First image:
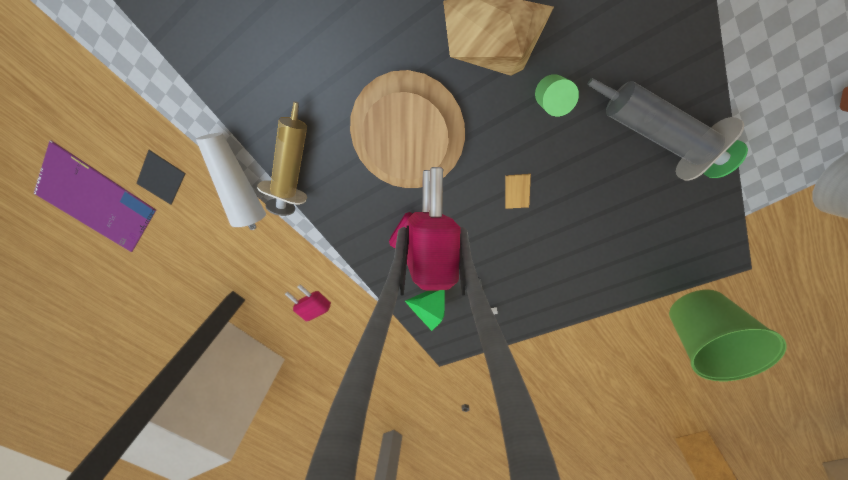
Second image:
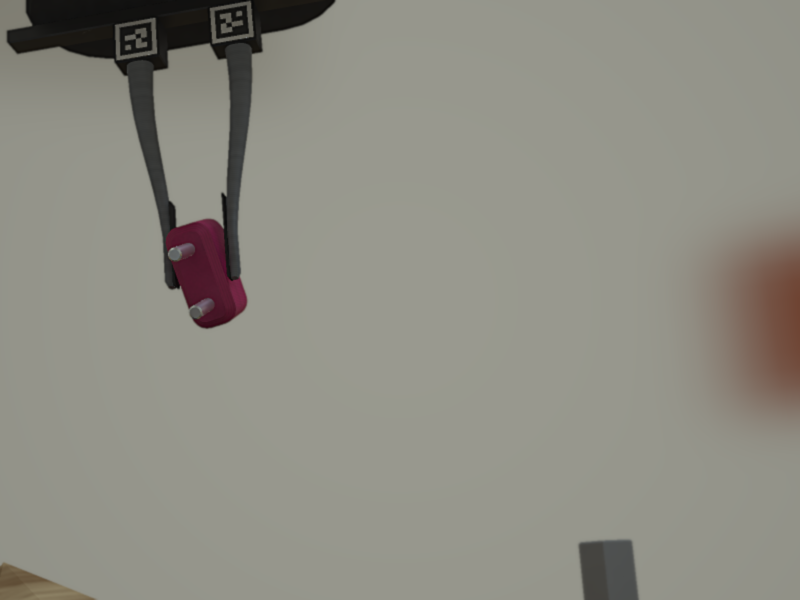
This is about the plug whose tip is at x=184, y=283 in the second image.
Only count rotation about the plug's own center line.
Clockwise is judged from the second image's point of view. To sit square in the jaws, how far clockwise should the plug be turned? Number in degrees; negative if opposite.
8.8

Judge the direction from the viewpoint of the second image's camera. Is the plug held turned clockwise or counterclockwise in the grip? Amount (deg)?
8.8° counterclockwise

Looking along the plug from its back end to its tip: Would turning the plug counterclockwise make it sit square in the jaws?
Yes

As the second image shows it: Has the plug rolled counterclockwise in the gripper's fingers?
Yes
